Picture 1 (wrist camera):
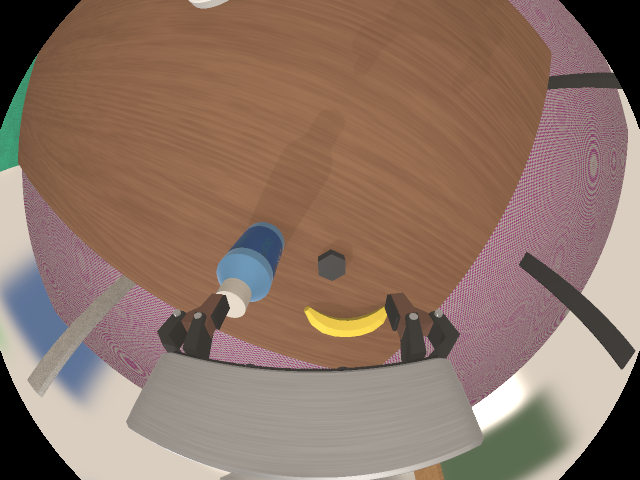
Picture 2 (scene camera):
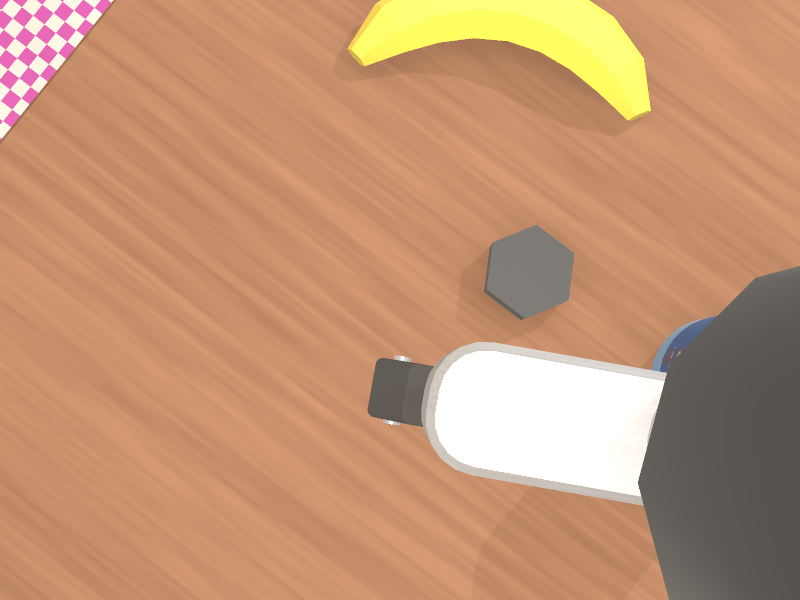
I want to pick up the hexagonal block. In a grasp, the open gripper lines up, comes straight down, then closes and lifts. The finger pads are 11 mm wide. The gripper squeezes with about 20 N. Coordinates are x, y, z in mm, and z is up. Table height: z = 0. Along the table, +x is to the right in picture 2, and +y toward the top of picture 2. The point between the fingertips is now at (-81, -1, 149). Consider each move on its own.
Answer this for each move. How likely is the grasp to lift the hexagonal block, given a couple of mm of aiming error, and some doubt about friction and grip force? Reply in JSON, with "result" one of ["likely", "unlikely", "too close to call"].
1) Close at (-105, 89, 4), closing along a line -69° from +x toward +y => {"result": "too close to call"}
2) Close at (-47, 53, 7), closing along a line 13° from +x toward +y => {"result": "unlikely"}
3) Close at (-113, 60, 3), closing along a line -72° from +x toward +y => {"result": "unlikely"}
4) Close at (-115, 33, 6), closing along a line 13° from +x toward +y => {"result": "unlikely"}
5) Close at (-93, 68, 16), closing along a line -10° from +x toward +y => {"result": "unlikely"}
